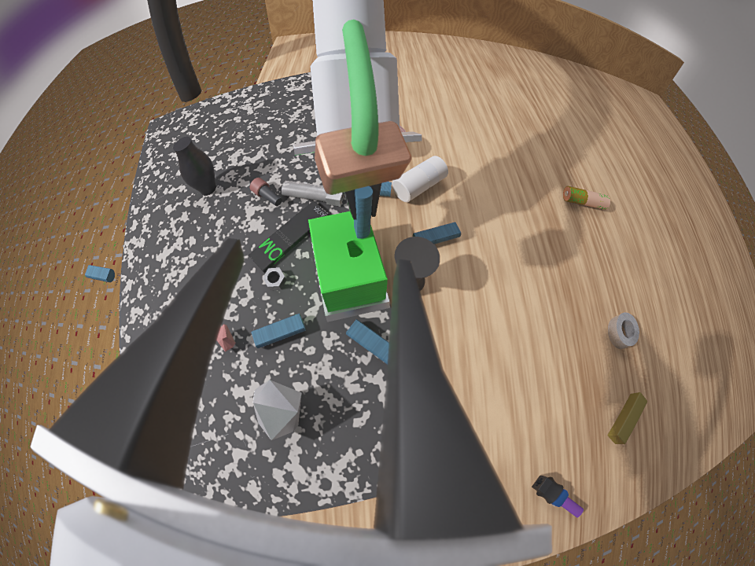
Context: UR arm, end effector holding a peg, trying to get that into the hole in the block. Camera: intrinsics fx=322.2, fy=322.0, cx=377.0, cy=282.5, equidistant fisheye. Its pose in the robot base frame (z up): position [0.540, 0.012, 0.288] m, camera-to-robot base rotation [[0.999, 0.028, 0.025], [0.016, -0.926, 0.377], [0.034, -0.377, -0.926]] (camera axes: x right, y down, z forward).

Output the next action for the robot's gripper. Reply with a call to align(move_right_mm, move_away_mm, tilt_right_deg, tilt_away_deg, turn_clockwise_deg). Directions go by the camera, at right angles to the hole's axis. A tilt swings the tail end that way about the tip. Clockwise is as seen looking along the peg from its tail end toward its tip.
align(-6.9, -17.1, -3, -4, 0)
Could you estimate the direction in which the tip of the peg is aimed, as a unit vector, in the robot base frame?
[-0.02, -0.16, -0.99]
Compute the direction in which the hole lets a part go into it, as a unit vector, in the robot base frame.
[0.02, -0.09, -1.00]
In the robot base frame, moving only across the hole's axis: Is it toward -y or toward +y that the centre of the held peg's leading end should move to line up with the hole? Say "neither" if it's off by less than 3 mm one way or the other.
-y
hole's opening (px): [354, 248]
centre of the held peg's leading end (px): [360, 231]
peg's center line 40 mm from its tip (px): [361, 198]
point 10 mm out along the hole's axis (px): [353, 242]
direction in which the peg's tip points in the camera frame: [-0.06, 0.52, 0.85]
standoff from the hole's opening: 0.9 mm
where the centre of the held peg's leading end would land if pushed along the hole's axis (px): [360, 231]
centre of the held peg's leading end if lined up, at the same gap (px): [353, 248]
